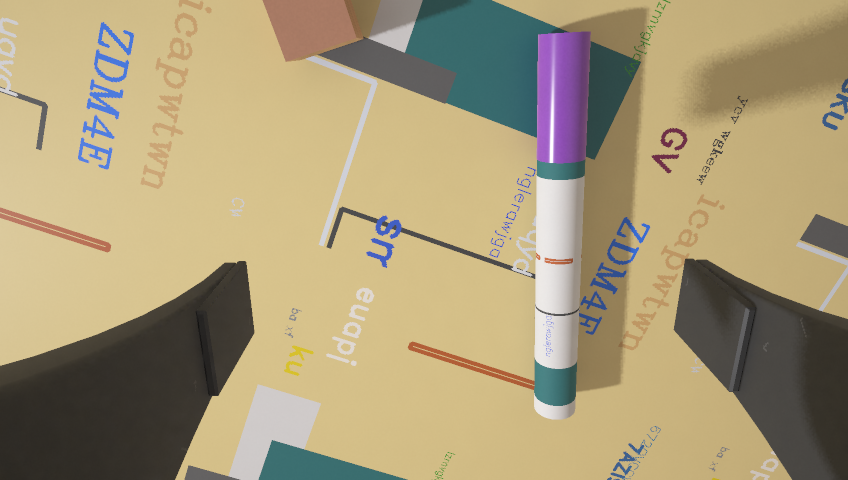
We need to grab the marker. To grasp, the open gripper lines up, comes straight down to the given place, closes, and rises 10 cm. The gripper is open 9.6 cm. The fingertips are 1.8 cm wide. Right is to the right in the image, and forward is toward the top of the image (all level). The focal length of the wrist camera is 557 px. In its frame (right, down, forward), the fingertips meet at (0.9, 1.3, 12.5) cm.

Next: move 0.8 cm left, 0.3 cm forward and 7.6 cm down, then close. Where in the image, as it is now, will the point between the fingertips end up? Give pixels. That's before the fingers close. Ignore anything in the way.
(426, 195)

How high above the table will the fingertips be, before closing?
0.5 cm

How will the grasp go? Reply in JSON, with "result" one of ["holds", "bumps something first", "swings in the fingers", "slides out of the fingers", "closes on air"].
{"result": "bumps something first"}
